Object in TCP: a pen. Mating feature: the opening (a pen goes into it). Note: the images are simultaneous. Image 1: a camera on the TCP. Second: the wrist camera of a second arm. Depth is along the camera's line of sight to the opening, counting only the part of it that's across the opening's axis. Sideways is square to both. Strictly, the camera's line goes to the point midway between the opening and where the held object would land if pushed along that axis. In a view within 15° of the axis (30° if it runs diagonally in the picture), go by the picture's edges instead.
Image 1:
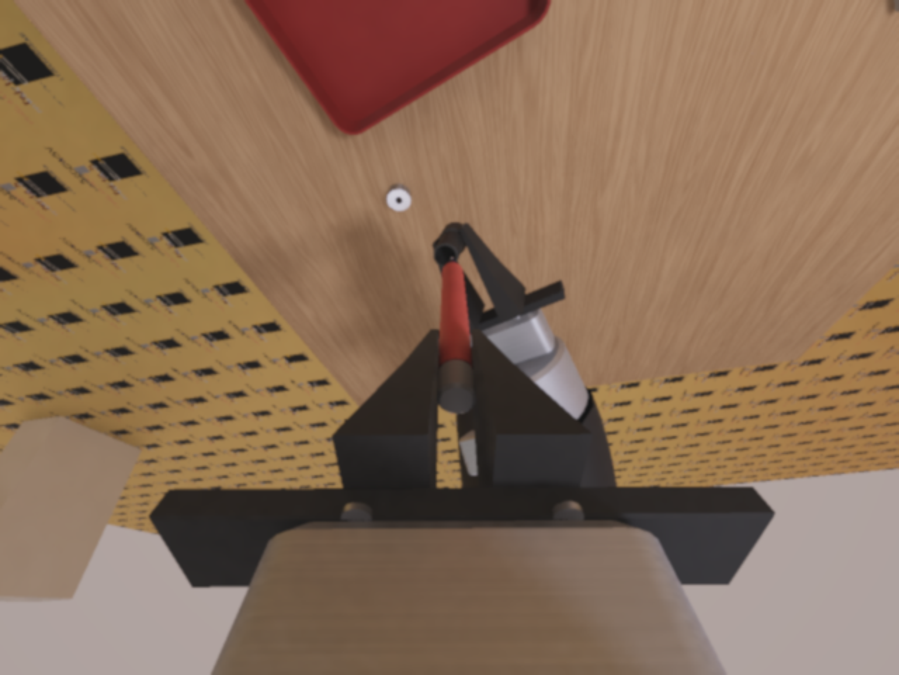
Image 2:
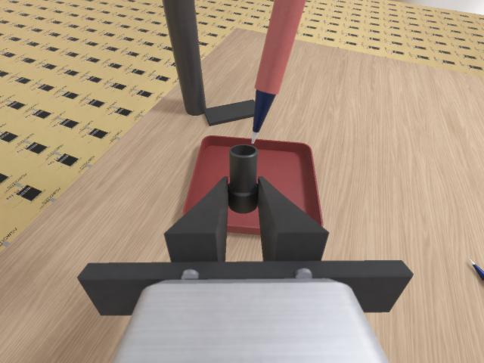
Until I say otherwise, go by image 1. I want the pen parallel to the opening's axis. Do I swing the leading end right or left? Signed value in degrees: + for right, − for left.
7
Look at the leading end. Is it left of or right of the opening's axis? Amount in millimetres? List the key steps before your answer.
Leading end at [452, 258], opening at [445, 256]
Gap along the axis ≈ 4.5 mm
Pushed straight in, it lands at [453, 255]
Its miss has a component of 6.7 px right
Scale that way ≈ 1.69 px/mm
Offset = 6.7 / 1.69 = 4.0 mm
Answer: 4.0 mm right
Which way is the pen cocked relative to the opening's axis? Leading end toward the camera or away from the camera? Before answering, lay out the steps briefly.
Leading end at [452, 258]
50 mm back along its center line: [453, 290]
If it were straight, that would be at [433, 298]
The difference has a component of 15.2 px toward the camera
At about 1.85 px/mm, that's 15.2 / 1.85 = 8.2 mm
Its rear end leans asin(8.2 / 50) = 9° that way, so its leading end points away from the camera
Answer: Away
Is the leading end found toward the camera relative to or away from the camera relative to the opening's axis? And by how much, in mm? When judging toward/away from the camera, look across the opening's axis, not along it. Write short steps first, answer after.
Image 1: leading end at [452, 258], opening at [445, 256]
Image 2: leading end at [252, 143], opening at [243, 150]
Let g be the gap along the axis, d the offset away from image 1's camera, and s the offset to the right in image 1
s ≈ 4.0 mm
In image 1 it looks -0.7 mm out along the axis: 0.42 g + 0.91 d - 0.02 s = -0.7
In image 2 it looks 3.4 mm out along the axis: 0.91 g - 0.25 d - 0.34 s = 3.4
Solving: g = 4.5 mm, d = -2.7 mm
Answer: 2.7 mm toward
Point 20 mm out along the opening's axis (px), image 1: [438, 269]
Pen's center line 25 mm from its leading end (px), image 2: [266, 90]
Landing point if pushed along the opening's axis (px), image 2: [252, 151]
